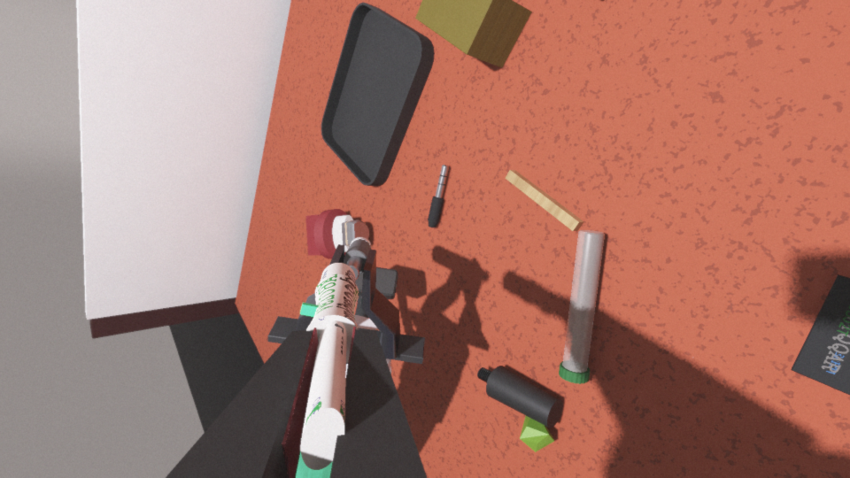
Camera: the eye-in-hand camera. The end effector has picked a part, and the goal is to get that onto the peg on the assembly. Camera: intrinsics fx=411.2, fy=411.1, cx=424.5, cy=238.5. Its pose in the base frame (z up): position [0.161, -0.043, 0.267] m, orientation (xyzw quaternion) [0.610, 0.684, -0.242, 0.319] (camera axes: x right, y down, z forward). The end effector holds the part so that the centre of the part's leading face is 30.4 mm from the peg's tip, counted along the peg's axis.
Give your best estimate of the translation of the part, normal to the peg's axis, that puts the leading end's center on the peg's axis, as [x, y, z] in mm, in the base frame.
[4.9, 1.8, -2.3]
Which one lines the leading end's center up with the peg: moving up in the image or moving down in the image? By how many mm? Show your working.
Leading end at (338, 278), peg at (350, 273)
Gap along the axis ≈ 30.4 mm
Pushed straight on, it lands at (345, 264)
Its miss has a component of 9.4 px up in the image
Scale that way ≈ 1.87 px/mm
Offset = 9.4 / 1.87 = 5.0 mm
So: 5.0 mm down
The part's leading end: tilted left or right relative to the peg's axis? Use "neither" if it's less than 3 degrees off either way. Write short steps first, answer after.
Leading end at (338, 278)
50 mm back along its center line: (334, 322)
If it were straight, that would be at (320, 315)
The difference has a component of 13.1 px right
At about 3.08 px/mm, that's 13.1 / 3.08 = 4.3 mm
Its rear end leans asin(4.3 / 50) = 5° that way, so its leading end points left
So: left
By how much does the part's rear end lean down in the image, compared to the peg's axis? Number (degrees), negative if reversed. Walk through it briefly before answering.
Leading end at (338, 278)
50 mm back along its center line: (334, 322)
If it were straight, that would be at (320, 315)
The difference has a component of 8.1 px down in the image
At about 2.91 px/mm, that's 8.1 / 2.91 = 2.8 mm
Its rear end leans asin(2.8 / 50) = 3° that way, so its leading end points up in the image
So: 3
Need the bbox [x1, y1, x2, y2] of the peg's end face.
[343, 266, 358, 280]
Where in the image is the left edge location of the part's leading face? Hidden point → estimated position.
(321, 279)
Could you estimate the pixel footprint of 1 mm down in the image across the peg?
1.9
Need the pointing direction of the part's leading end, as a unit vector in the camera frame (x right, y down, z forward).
[-0.17, -0.20, 0.96]
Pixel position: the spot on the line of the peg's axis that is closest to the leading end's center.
(344, 289)
